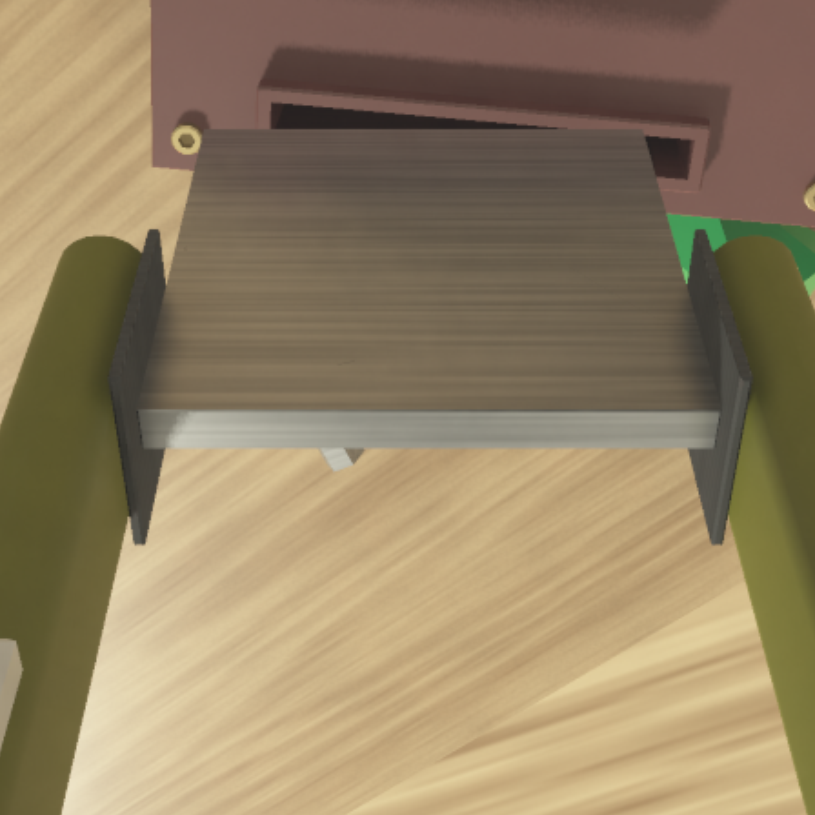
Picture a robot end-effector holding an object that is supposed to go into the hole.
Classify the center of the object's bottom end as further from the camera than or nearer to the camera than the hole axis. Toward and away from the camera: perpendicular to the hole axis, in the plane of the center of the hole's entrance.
nearer
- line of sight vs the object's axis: 31 deg
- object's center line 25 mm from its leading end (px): (425, 253)
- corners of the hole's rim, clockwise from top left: (270, 102), (694, 140), (687, 179), (269, 142)
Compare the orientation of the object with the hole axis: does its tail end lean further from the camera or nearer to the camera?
further
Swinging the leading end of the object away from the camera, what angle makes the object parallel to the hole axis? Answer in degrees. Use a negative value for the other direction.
8
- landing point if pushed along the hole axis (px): (426, 122)
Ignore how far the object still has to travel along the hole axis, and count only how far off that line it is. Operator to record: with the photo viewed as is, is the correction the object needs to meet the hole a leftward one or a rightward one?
Rightward
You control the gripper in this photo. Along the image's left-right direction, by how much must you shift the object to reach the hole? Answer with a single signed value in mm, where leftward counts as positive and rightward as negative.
-8 mm
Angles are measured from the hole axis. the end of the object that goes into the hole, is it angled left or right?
left
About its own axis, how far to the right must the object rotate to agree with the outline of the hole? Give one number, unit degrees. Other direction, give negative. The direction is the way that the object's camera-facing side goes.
4
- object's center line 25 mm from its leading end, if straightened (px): (412, 227)
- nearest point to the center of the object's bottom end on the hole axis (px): (479, 164)
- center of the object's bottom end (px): (423, 145)
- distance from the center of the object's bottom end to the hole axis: 8 mm
